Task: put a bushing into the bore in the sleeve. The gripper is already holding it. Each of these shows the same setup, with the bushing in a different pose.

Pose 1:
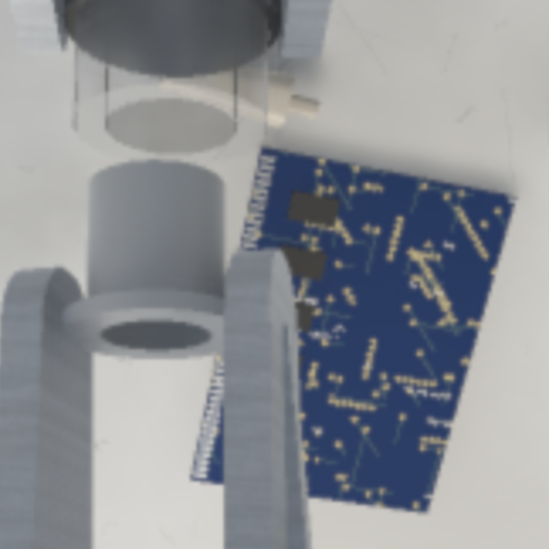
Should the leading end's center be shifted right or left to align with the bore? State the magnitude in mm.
right, 1.5 mm
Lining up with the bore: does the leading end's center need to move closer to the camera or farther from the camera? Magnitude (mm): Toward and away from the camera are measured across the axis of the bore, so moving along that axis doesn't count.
farther, 5.3 mm
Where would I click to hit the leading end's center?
x=156, y=187
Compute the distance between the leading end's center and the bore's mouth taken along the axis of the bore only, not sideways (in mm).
9.5 mm

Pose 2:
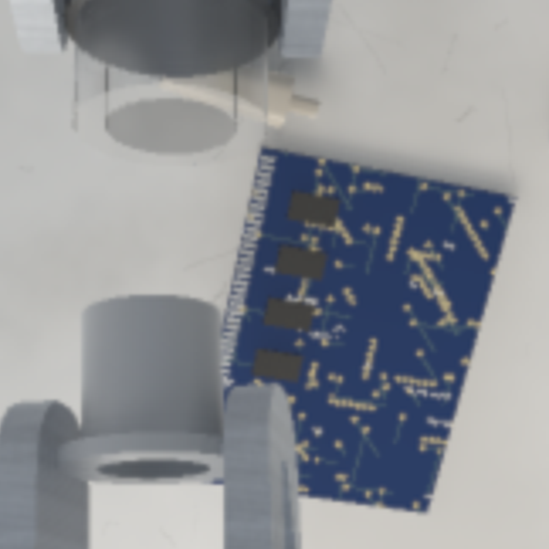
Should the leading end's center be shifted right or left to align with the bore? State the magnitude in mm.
right, 1.8 mm
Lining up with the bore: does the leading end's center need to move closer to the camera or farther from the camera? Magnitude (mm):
farther, 5.1 mm
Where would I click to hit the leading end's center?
x=151, y=315
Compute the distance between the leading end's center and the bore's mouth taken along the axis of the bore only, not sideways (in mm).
24.4 mm

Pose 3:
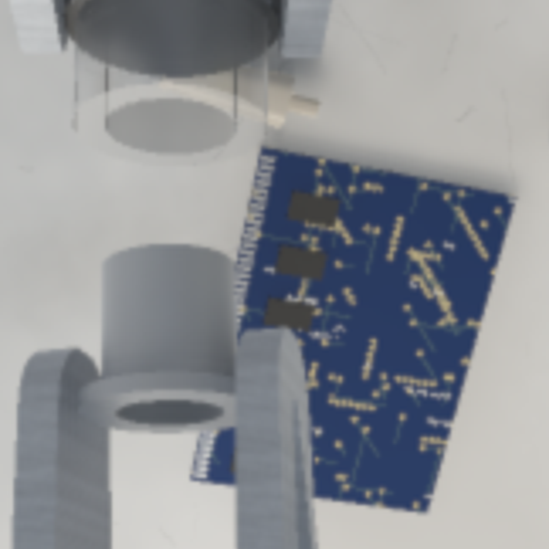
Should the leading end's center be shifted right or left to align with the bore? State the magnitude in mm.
0.0 mm
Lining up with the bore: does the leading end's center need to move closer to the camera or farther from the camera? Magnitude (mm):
0.0 mm
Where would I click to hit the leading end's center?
x=168, y=267
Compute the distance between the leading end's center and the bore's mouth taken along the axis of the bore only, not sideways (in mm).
17.1 mm

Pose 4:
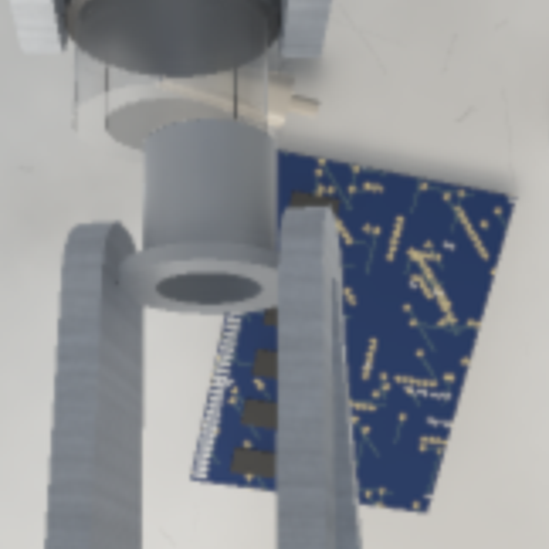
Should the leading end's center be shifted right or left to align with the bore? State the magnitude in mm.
left, 4.6 mm
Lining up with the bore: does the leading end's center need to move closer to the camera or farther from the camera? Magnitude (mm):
farther, 0.6 mm
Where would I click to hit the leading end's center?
x=210, y=147
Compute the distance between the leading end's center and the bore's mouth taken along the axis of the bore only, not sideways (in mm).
2.6 mm

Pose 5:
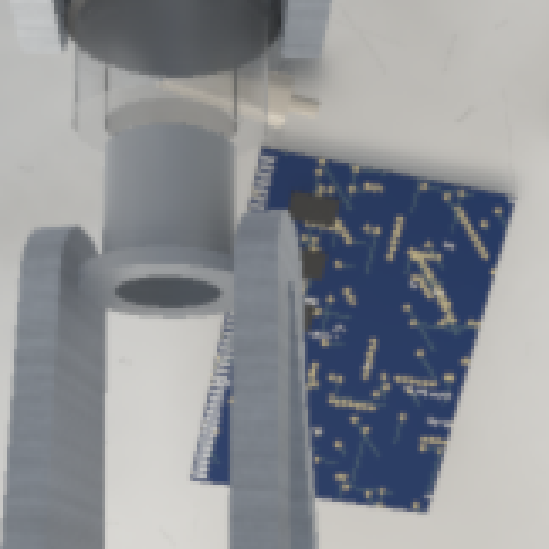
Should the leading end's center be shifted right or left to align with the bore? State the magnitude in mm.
0.0 mm
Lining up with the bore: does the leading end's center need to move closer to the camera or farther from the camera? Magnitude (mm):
0.0 mm
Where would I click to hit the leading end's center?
x=170, y=151
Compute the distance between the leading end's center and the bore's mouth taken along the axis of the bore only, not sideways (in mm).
2.9 mm

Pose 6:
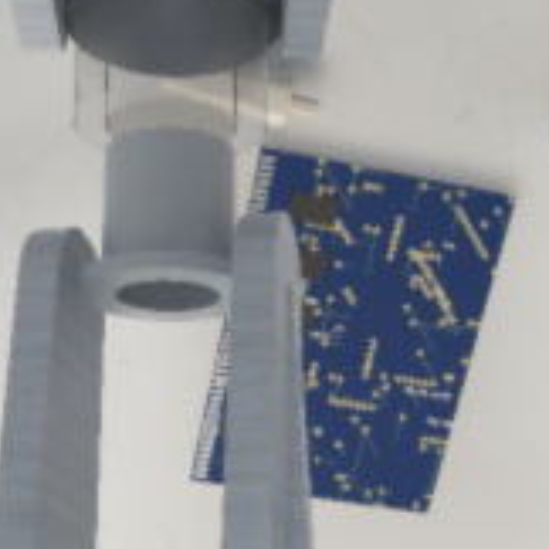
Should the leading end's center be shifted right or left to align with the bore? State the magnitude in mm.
0.0 mm
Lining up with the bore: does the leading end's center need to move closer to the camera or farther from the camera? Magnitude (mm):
0.0 mm
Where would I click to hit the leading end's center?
x=170, y=155
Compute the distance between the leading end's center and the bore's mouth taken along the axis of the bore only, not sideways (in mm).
3.4 mm

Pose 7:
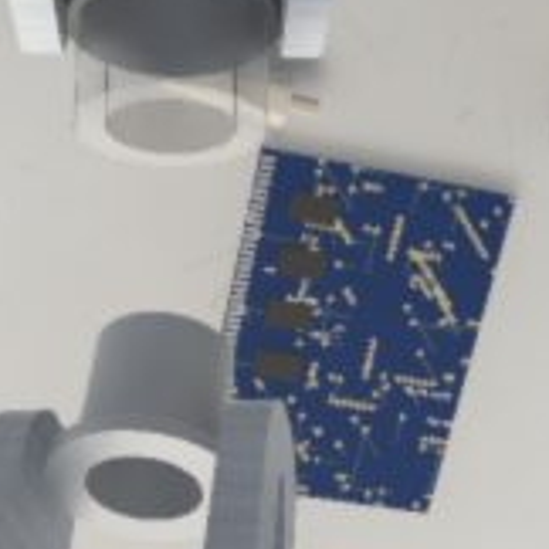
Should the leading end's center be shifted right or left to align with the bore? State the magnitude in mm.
right, 0.3 mm
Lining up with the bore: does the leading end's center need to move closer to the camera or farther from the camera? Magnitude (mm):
farther, 5.4 mm
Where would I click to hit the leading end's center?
x=164, y=356
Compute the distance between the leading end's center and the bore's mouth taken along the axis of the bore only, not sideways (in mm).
29.1 mm

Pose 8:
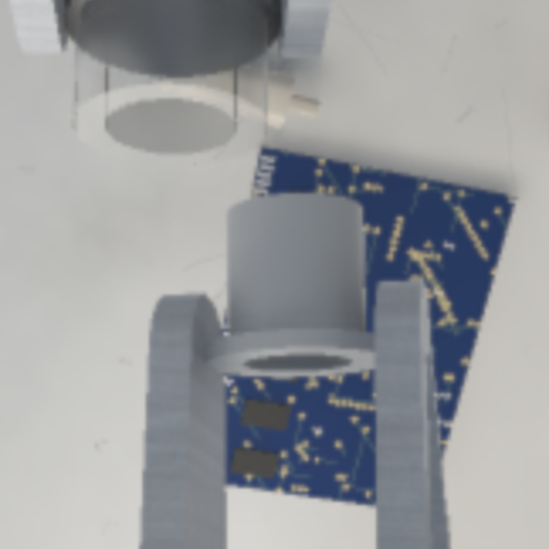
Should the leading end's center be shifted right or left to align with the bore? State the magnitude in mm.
left, 14.3 mm
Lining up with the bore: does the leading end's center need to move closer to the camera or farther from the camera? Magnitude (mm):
farther, 3.8 mm
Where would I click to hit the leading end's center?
x=294, y=212
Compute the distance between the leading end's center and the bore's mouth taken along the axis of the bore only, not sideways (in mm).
11.8 mm
